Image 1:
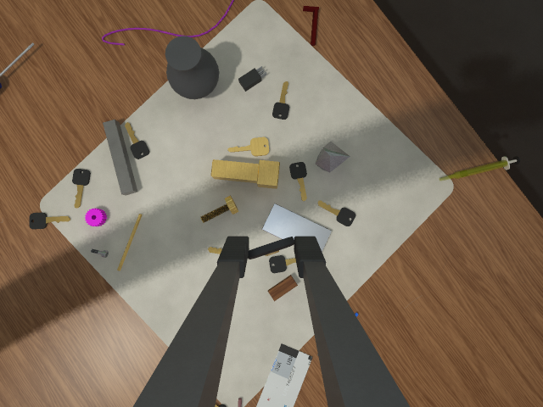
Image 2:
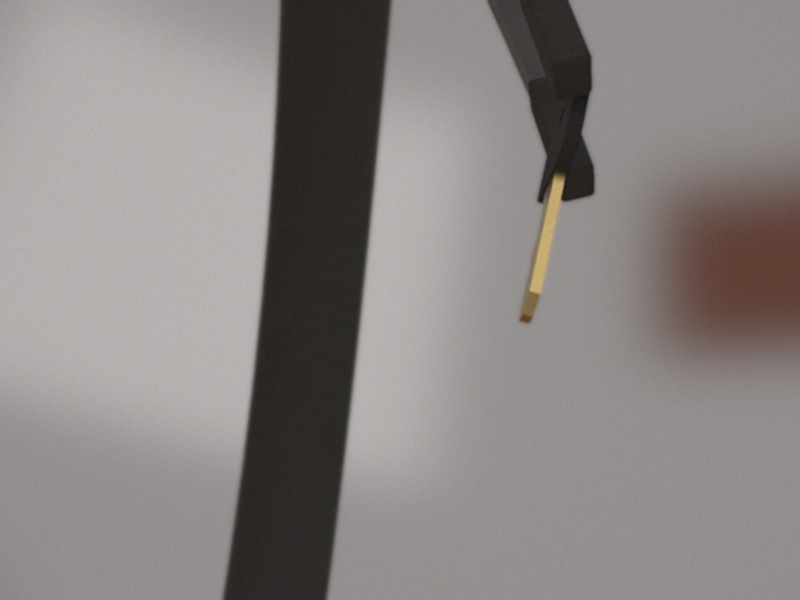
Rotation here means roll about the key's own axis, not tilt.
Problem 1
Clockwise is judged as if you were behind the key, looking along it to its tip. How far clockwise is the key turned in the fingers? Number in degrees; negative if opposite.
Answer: -18
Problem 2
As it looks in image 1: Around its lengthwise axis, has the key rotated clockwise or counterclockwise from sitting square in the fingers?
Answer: Counterclockwise
